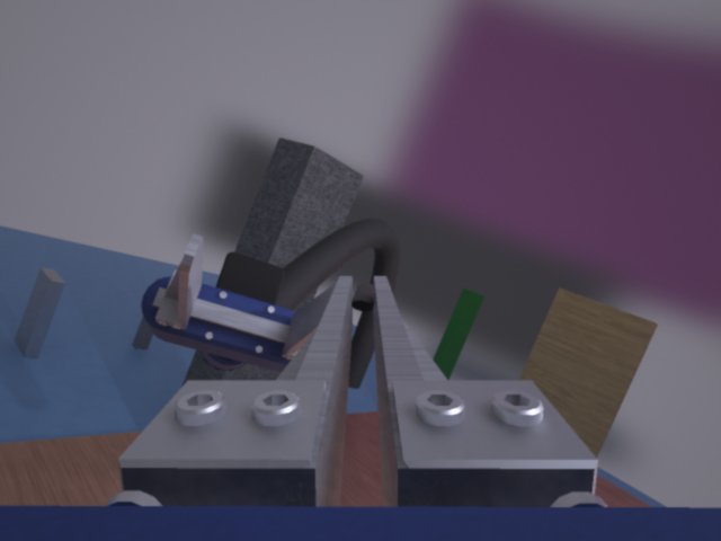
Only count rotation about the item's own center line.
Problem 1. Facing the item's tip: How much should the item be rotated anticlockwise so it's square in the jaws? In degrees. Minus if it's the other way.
-10
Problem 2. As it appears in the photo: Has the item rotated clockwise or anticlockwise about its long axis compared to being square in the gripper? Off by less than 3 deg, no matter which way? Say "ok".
clockwise
